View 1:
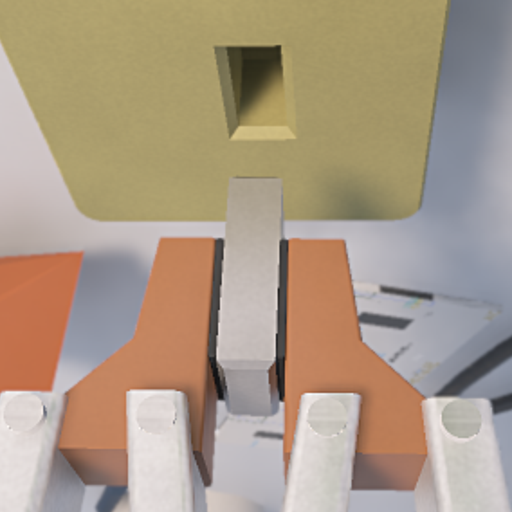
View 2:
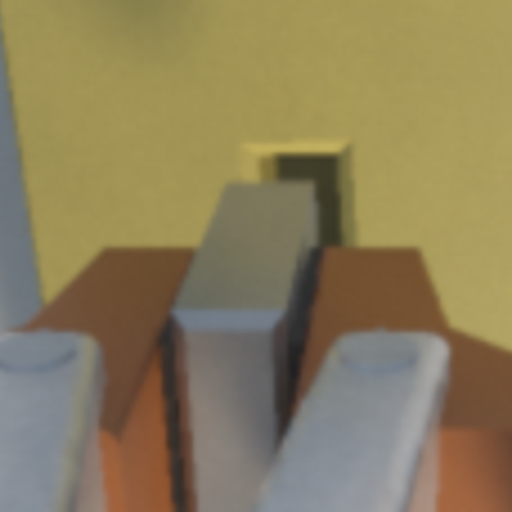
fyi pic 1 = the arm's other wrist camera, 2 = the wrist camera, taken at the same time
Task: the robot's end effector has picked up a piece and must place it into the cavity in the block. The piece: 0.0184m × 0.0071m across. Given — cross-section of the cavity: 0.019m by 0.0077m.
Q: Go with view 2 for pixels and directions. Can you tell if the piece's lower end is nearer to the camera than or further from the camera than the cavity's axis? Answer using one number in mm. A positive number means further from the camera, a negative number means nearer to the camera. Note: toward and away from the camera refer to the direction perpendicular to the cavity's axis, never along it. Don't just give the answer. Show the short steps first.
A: View 2: tip at (276, 282), cavity at (302, 251)
View 1: tip at (258, 208), cavity at (258, 95)
Let g be the gap along the axis, d the offset away from view 2's camera, and s the offset to the right in view 2
s ≈ -1.6 mm
In view 2 it looks 3.1 mm out along the axis: 0.37 g + 0.93 d + 0.02 s = 3.1
In view 1 it looks 15.9 mm out along the axis: 0.79 g - 0.61 d - 0.12 s = 15.9
Solving: g = 17.2 mm, d = -3.5 mm
=> -3.5
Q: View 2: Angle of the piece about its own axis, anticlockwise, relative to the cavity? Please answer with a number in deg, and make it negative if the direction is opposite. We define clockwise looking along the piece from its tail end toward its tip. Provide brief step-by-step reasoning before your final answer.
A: Across its tip, its midline runs from (244, 282) to (308, 282)
Matched to the cavity, that would run from (244, 283) to (308, 281)
So it's rolled about 2° clockwise
=> -2
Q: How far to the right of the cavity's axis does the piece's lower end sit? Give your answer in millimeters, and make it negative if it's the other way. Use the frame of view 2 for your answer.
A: -1.6
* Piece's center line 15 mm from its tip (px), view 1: (253, 304)
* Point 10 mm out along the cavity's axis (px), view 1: (255, 151)
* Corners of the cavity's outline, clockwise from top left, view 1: (225, 53), (280, 52), (287, 133), (238, 134)
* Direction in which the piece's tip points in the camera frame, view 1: [0.03, -0.86, 0.50]
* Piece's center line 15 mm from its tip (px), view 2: (256, 360)
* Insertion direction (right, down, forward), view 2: [0.00, -0.37, 0.93]
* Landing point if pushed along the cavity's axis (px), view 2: (295, 214)
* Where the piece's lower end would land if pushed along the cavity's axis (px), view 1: (263, 111)
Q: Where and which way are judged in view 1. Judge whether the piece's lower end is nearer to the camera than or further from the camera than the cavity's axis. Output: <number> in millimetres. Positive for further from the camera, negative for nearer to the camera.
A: 3.8
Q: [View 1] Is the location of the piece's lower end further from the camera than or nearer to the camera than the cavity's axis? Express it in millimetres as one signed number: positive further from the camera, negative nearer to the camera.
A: 3.8
